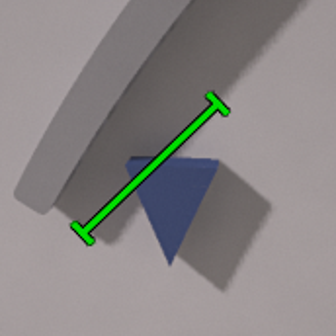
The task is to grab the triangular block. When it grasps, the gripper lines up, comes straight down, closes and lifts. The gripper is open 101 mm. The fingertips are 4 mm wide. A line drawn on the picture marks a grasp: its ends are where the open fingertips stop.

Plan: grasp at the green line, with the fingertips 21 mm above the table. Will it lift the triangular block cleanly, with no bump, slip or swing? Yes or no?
No
